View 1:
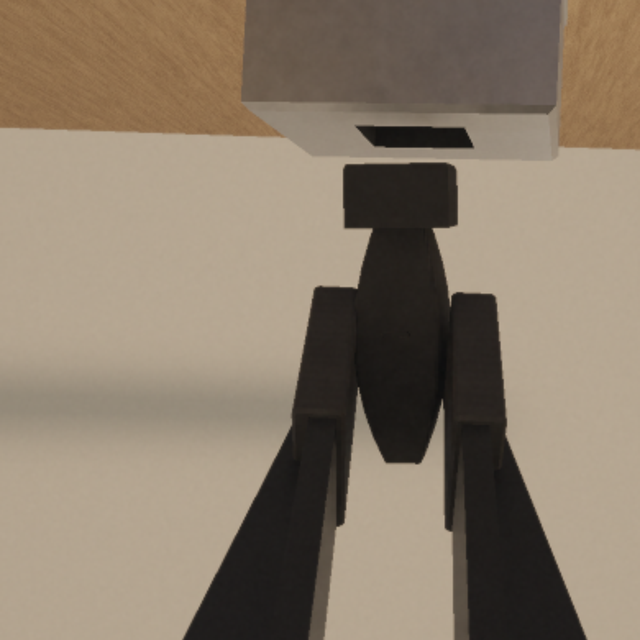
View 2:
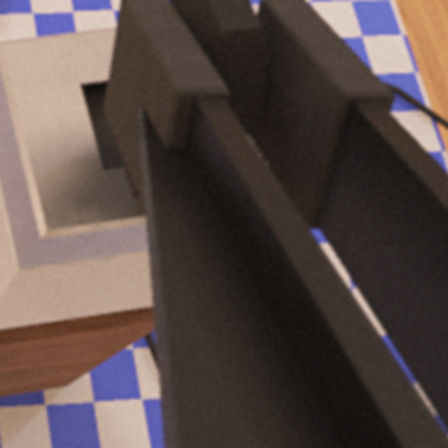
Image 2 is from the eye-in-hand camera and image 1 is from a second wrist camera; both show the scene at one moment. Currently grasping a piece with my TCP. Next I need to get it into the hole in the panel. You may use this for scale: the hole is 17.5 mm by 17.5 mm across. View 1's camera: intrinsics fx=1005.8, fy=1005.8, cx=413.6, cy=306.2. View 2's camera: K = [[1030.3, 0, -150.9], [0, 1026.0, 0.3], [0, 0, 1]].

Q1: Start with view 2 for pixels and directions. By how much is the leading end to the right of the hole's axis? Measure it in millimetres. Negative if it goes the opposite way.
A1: +2.0
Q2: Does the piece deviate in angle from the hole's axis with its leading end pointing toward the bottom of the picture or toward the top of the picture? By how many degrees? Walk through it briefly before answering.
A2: Leading end at (163, 153)
30 mm back along its center line: (204, 65)
If it were straight, that would be at (220, 88)
The difference has a component of 23.9 px toward the top of the picture
At about 6.04 px/mm, that's 23.9 / 6.04 = 4.0 mm
Its back end leans asin(4.0 / 30) = 8° that way, so its leading end points toward the bottom of the picture
So: down, 8°
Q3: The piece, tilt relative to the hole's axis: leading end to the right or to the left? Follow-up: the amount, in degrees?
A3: right, 3°
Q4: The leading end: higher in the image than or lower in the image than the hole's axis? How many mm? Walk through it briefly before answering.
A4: Leading end at (163, 153), hole at (136, 120)
Gap along the axis ≈ 6.1 mm
Pushed straight in, it lands at (153, 164)
Its miss has a component of 45.2 px toward the bottom of the picture
Scale that way ≈ 5.14 px/mm
Offset = 45.2 / 5.14 = 8.8 mm
So: lower, 8.8 mm
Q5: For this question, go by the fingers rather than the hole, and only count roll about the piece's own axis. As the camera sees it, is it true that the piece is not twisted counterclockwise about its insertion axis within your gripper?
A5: No
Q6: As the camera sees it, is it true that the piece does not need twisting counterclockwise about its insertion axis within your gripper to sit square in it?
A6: Yes
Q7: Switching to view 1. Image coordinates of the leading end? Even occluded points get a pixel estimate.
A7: (402, 164)
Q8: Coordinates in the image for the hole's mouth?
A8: (417, 137)
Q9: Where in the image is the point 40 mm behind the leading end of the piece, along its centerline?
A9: (405, 418)
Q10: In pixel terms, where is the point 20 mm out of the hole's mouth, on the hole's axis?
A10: (411, 259)
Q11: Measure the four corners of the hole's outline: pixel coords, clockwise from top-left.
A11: (353, 125), (464, 127), (474, 148), (374, 147)
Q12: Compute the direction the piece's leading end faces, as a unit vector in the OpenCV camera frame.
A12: [-0.01, -0.99, -0.10]
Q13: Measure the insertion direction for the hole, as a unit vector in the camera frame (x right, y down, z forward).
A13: [0.05, -1.00, 0.03]
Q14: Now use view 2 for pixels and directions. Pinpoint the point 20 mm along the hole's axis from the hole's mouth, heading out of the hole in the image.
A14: (167, 77)
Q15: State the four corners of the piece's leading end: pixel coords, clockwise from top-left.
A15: (110, 122), (190, 112), (217, 186), (133, 197)
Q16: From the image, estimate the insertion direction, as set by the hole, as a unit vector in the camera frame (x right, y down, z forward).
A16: [-0.02, 0.47, 0.88]
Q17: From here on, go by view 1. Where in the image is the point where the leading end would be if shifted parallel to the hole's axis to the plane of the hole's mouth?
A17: (404, 126)
